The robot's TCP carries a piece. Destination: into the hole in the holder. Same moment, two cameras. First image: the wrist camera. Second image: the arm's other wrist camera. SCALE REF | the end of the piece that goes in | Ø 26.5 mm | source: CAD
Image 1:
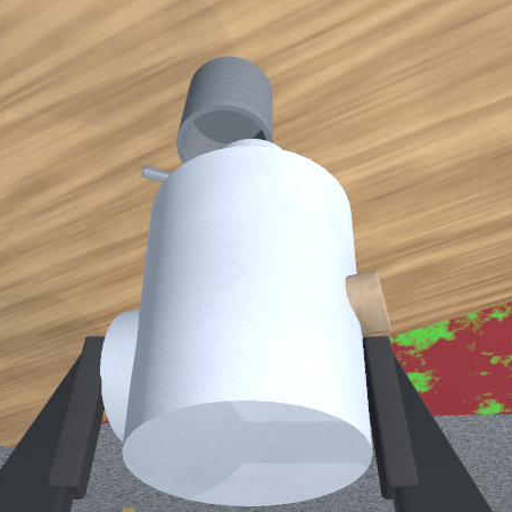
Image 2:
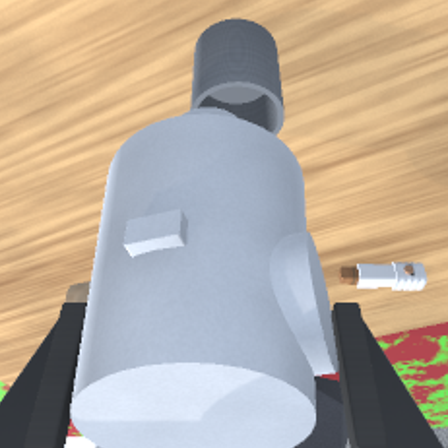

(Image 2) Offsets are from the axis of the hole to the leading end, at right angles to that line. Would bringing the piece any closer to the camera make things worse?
Yes
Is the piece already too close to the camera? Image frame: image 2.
Yes
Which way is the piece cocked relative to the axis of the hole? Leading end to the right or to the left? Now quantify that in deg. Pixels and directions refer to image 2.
1 degree right
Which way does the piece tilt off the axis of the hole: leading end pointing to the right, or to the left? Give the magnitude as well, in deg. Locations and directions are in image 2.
1 degree right
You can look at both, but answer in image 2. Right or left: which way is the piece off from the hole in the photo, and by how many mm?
Left, 9.3 mm
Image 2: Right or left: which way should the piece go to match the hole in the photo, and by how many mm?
Right, 9.3 mm
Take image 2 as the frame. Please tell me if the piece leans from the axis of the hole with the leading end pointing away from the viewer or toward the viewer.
away
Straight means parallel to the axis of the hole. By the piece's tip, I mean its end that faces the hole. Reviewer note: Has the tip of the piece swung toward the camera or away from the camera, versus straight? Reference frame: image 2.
The tip has swung 5° away from the camera.
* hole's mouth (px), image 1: (224, 147)
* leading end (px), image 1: (252, 170)
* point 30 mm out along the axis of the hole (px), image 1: (218, 205)
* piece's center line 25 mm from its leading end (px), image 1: (251, 227)
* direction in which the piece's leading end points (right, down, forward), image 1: [0.00, -0.64, 0.76]
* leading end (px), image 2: (208, 138)
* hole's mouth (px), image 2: (237, 118)
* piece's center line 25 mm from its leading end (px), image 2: (206, 194)
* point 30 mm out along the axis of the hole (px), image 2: (238, 186)
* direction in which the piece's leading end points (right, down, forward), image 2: [0.00, -0.64, 0.76]
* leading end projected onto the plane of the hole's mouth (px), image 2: (209, 115)
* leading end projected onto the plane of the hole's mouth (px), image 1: (252, 151)
